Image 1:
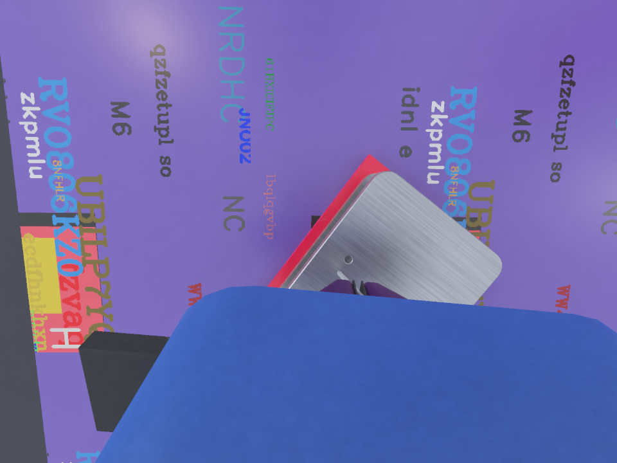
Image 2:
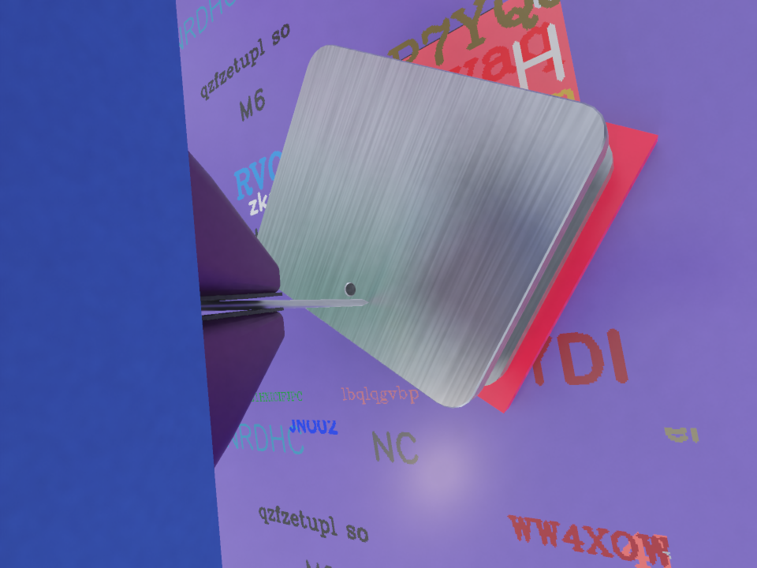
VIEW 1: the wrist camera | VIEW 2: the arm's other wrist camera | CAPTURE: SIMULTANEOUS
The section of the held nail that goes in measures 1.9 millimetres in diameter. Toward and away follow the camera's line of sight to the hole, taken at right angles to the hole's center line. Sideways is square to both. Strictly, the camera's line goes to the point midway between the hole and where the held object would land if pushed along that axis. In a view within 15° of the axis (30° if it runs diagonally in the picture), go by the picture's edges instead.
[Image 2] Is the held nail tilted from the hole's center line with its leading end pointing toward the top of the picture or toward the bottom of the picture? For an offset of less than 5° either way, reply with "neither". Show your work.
Leading end at (368, 302)
30 mm back along its center line: (280, 304)
If it were straight, that would be at (288, 311)
The difference has a component of 8.1 px toward the top of the picture
At about 4.63 px/mm, that's 8.1 / 4.63 = 1.7 mm
Its back end leans asin(1.7 / 30) = 3° that way, so its leading end points toward the bottom of the picture
=> neither
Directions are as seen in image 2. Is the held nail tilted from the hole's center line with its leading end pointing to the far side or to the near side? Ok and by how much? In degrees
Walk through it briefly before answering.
If it were straight, the held nail would be seen about 35° from end-on
It's seen about 40° from end-on
Its back end leans 40 - 35 = 5° to the far side, so its leading end points to the near side
=> 5° to the near side
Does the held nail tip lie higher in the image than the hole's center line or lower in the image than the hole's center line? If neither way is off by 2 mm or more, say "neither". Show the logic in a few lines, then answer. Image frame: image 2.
Leading end at (368, 302), hole at (349, 289)
Gap along the axis ≈ 0.2 mm
Pushed straight in, it lands at (368, 302)
Its miss has a component of 14.5 px toward the bottom of the picture
Scale that way ≈ 3.54 px/mm
Offset = 14.5 / 3.54 = 4.1 mm
=> Lower
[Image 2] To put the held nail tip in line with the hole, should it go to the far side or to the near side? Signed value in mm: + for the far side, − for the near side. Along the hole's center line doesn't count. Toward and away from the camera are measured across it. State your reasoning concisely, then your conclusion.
Image 2: leading end at (368, 302), hole at (349, 289)
Image 1: leading end at (338, 271), hole at (348, 259)
Let g be the gap along the axis, d the offset away from image 2's camera, and s the offset downward in image 2
s ≈ 4.1 mm
In image 2 it looks -4.8 mm out along the axis: 0.61 g + 0.79 d - 0.02 s = -4.8
In image 1 it looks 2.2 mm out along the axis: 0.26 g - 0.76 d - 0.6 s = 2.2
Solving: g = 0.1 mm, d = -6.1 mm
=> 6.1
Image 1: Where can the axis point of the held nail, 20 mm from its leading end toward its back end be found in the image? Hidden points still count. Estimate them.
(346, 281)
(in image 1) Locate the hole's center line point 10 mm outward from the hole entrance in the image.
(351, 264)
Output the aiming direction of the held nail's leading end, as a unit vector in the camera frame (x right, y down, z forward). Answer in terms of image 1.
[-0.09, -0.07, 0.99]
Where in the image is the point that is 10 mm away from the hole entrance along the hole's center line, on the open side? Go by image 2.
(326, 290)
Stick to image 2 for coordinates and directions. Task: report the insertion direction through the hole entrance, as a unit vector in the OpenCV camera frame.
[0.54, -0.04, 0.84]
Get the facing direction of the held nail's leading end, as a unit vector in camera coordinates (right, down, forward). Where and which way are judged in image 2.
[0.61, 0.01, 0.79]
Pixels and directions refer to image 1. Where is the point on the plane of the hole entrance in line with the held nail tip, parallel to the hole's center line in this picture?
(338, 271)
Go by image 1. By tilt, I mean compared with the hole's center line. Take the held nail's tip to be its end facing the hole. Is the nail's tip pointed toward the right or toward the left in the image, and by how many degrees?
Toward the left, 5°
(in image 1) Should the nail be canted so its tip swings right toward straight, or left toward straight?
Right
